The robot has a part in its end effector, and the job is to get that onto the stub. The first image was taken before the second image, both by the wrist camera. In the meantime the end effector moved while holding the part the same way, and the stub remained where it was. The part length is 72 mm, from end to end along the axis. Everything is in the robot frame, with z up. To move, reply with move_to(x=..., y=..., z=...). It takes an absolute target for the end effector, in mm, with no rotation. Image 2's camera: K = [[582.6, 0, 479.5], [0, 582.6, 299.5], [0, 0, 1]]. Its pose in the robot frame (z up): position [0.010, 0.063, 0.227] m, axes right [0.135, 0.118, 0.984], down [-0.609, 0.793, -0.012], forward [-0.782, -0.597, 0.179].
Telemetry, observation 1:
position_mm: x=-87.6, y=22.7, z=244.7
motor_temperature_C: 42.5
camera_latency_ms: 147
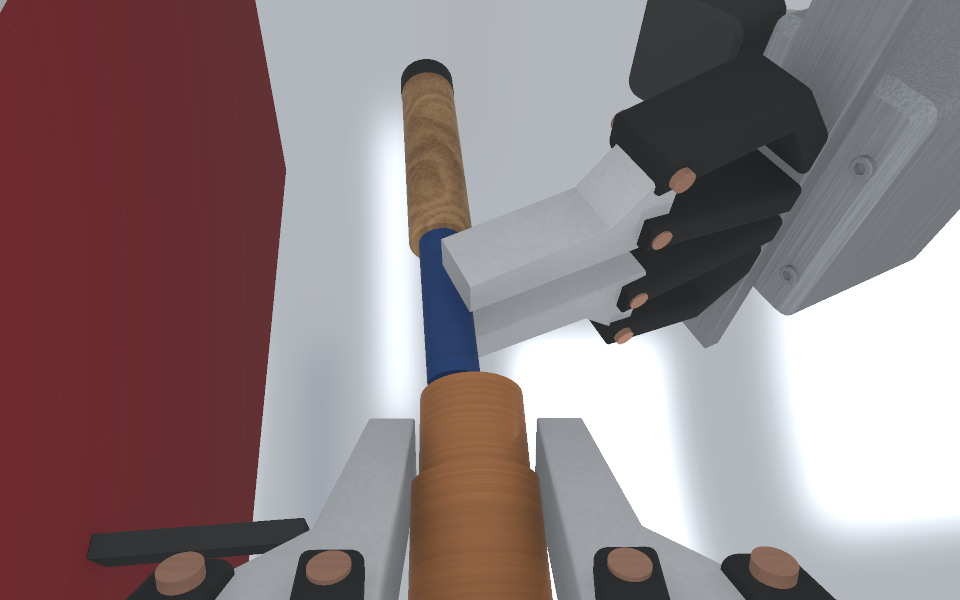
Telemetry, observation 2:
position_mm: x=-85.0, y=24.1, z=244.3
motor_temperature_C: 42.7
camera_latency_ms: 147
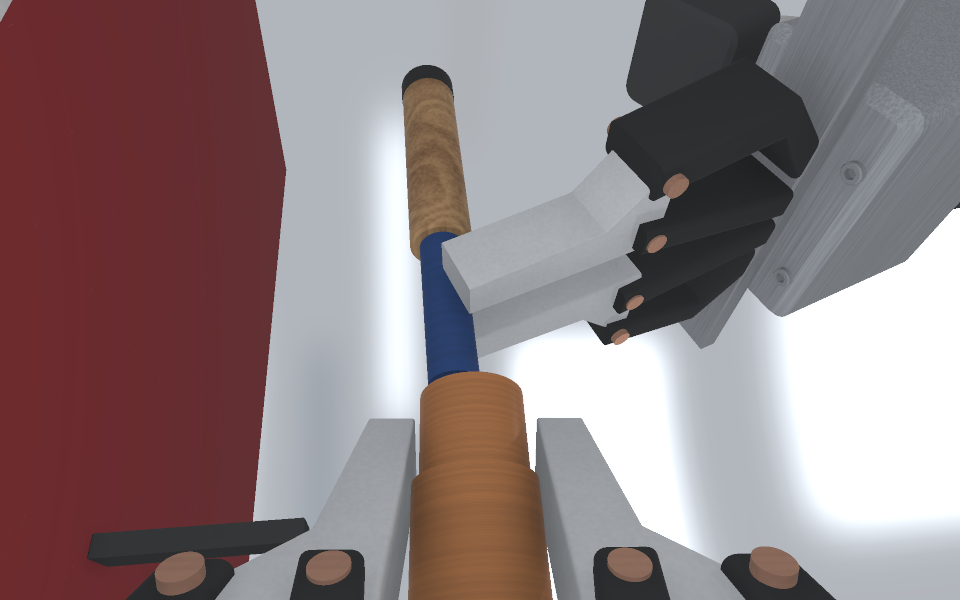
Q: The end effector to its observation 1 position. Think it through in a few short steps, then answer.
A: Now at x=-85.0, y=24.1, z=244.3
Move by x=-2.6, y=-1.4, z=0.4
x: -85.0 - 2.6 = -87.6
y: 24.1 - 1.4 = 22.7
z: 244.3 + 0.4 = 244.7
Final answer: move_to(x=-87.6, y=22.7, z=244.7)
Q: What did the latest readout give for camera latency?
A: 147 ms
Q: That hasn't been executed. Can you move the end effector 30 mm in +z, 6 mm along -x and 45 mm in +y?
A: move_to(x=-91.0, y=69.1, z=274.3)
